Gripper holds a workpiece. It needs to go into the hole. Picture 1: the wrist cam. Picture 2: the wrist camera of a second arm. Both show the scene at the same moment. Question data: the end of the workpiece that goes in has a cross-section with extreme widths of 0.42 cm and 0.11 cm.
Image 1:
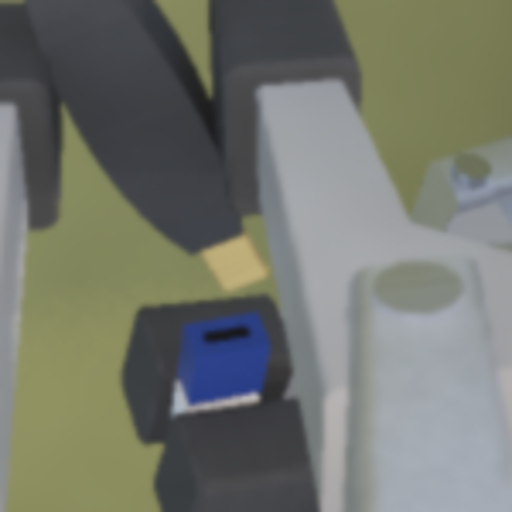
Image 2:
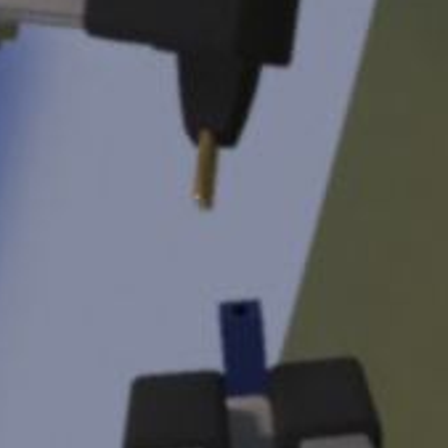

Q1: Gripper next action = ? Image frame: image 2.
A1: Tilt the workpiece's rear end 11° left and 26° to the near side, pivoting on its tip. Roll it 12° counterclockwise, as seen from its rear end. Shift the workpiece 2.5 mm right. Then guide it straight in.

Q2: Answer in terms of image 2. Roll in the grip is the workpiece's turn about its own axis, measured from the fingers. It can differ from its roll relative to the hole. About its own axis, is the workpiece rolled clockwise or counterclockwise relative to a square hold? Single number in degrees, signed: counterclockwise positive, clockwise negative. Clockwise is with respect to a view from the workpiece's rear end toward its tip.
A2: -1
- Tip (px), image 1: (246, 280)
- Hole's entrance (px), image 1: (226, 334)
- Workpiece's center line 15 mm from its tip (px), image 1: (171, 155)
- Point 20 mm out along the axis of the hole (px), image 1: (250, 175)
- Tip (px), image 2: (202, 204)
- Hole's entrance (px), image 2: (240, 309)
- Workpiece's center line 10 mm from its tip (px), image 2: (214, 103)
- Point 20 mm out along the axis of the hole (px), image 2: (220, 94)
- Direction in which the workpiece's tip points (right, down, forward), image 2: [-0.11, 0.95, -0.28]
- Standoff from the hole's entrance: 10.1 mm
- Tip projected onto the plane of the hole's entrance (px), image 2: (213, 311)
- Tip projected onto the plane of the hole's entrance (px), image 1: (233, 355)
